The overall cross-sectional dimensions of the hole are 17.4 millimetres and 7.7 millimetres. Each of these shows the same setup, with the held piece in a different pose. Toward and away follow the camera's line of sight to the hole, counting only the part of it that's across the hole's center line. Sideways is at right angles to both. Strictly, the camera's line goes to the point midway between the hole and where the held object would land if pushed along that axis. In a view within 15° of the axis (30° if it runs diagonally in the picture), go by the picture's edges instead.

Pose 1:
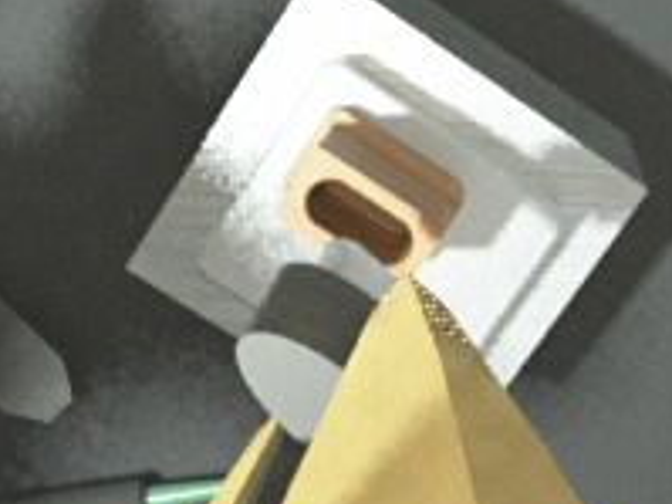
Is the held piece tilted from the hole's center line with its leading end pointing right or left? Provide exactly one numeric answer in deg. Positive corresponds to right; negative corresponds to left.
0

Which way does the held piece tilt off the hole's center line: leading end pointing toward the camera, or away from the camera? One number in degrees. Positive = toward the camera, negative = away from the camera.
-2
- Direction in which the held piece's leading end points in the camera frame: [-0.03, -0.26, 0.97]
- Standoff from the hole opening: 23.2 mm

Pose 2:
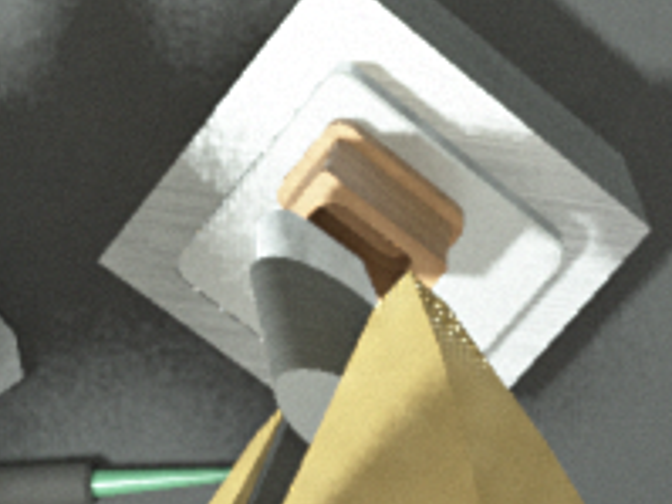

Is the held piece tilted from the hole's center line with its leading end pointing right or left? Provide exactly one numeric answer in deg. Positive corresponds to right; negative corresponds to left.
-14

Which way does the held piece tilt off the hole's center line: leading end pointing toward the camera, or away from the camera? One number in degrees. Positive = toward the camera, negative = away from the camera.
+1
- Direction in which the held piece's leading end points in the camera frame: [-0.26, -0.40, 0.88]
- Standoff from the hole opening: 13.7 mm

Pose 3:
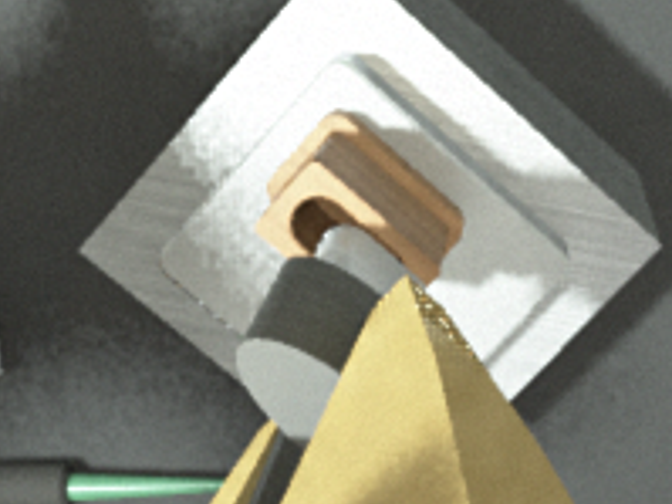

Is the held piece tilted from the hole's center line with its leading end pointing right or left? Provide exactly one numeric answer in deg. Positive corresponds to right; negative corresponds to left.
0
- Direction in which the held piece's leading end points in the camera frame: [-0.01, -0.30, 0.95]
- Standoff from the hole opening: 0.8 mm
